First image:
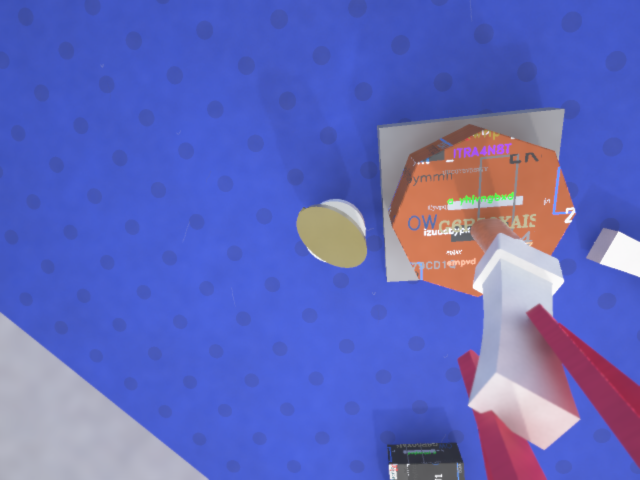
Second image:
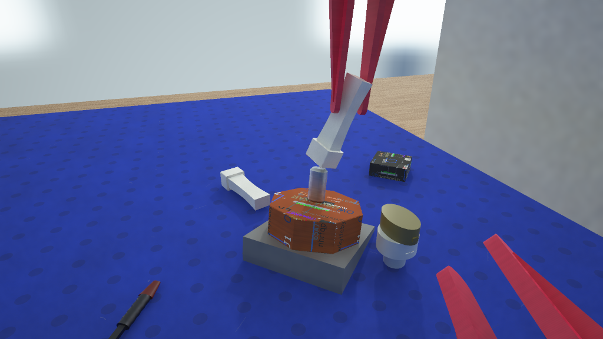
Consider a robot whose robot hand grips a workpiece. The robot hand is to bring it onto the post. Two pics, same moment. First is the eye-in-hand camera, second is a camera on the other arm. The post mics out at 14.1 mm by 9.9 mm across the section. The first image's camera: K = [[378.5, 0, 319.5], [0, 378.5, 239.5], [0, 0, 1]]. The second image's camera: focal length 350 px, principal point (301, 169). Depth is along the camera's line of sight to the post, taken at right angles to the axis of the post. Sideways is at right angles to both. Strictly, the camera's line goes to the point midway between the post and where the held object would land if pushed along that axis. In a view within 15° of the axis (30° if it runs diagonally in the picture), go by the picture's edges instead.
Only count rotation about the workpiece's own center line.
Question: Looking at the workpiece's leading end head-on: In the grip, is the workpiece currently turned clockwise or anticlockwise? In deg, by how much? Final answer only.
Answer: Clockwise, 22.7°
